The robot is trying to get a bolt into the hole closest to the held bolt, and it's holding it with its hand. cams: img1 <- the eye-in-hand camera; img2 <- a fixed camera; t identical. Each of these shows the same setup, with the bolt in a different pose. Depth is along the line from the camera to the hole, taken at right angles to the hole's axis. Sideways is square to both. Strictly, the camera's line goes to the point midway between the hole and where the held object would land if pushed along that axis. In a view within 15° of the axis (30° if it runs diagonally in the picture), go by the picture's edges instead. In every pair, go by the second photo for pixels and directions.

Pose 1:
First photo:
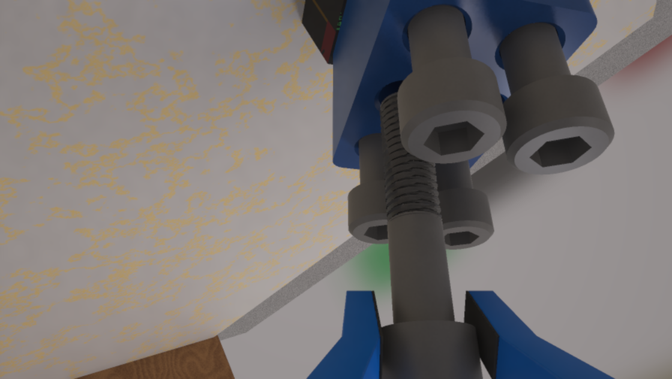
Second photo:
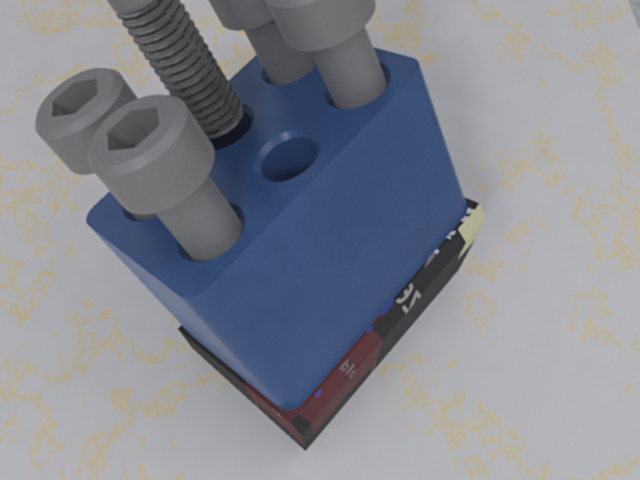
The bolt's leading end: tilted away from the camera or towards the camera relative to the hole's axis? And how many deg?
0°
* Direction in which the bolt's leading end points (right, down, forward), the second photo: [0.36, 0.61, 0.71]

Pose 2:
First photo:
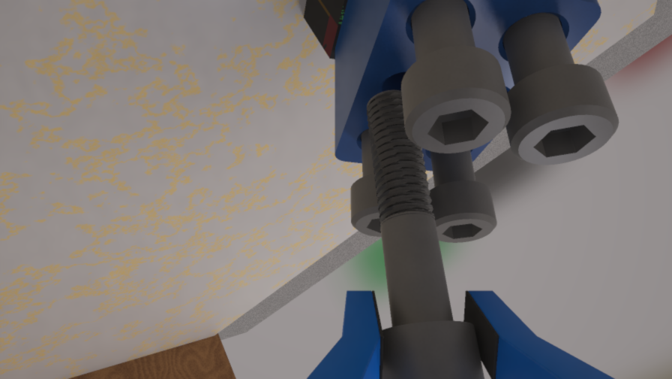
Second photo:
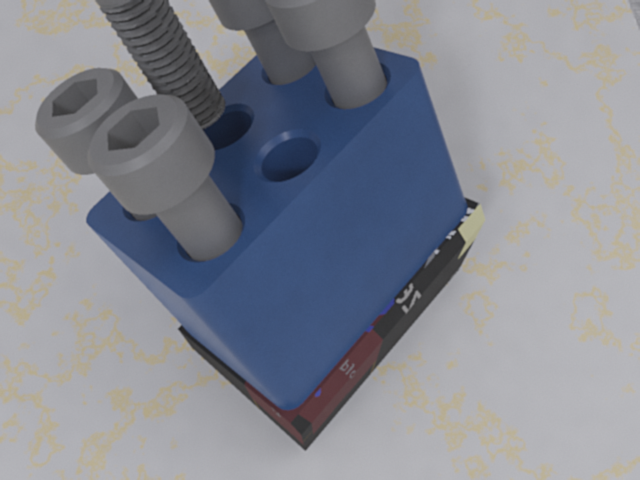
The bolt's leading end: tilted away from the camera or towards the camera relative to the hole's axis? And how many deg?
Away, 3°
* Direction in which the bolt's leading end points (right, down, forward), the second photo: [0.32, 0.59, 0.74]
